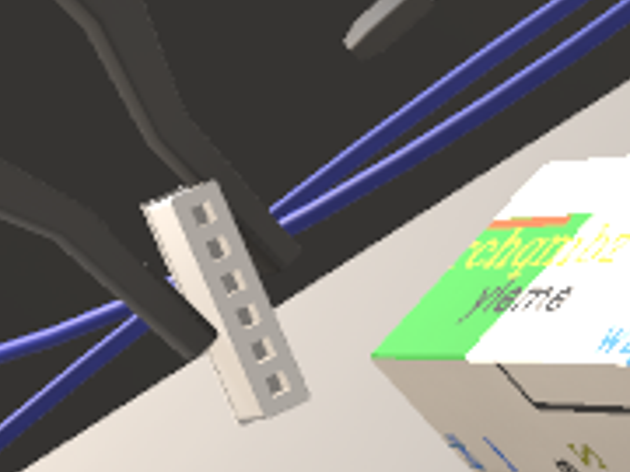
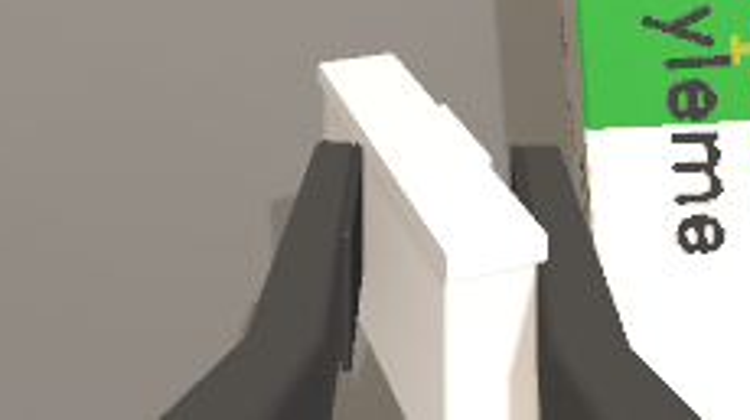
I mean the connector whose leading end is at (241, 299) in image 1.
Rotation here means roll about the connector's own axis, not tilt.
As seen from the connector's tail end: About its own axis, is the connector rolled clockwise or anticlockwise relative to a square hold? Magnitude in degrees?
Anticlockwise, 21°
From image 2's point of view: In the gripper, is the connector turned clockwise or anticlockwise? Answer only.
Anticlockwise
